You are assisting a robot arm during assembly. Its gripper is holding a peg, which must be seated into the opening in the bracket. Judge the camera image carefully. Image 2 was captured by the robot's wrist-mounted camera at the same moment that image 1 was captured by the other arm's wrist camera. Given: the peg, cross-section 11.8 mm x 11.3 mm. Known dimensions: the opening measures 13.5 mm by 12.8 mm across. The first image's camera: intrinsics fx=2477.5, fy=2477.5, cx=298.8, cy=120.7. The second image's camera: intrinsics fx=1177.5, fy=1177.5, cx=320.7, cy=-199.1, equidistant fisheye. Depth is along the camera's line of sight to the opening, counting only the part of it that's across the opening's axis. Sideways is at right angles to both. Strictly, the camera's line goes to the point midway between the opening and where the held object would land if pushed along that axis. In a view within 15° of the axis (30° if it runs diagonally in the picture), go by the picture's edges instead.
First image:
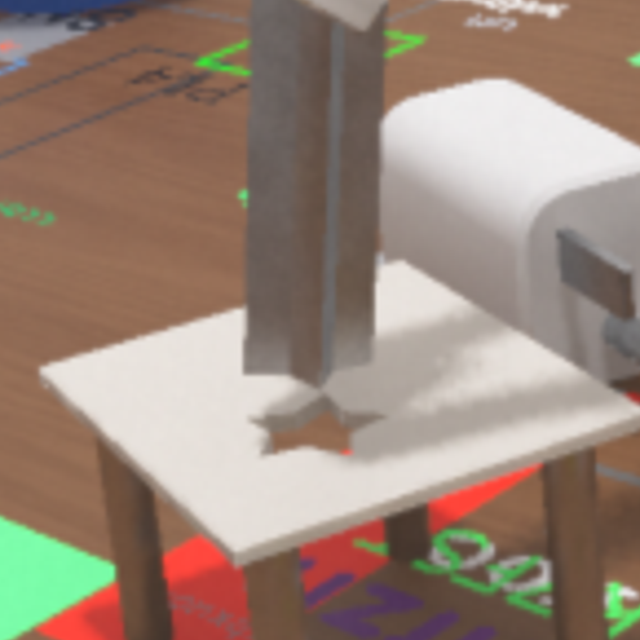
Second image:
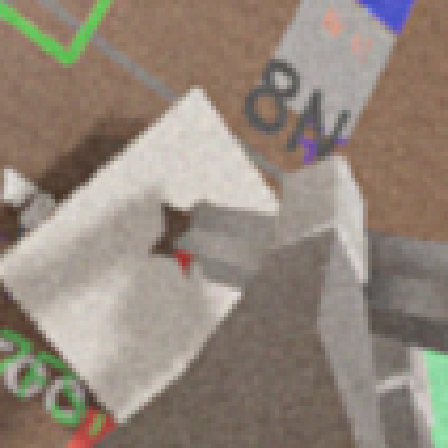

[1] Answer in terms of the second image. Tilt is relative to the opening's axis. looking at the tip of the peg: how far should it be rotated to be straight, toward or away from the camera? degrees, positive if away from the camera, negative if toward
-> -8°

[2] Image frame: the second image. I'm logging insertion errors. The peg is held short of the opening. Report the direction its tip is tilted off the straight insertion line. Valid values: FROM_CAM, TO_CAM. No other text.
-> FROM_CAM

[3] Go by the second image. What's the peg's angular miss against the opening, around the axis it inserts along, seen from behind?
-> 13 degrees clockwise

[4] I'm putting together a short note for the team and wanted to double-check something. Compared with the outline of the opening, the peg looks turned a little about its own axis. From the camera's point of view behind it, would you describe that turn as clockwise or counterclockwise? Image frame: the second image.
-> Clockwise
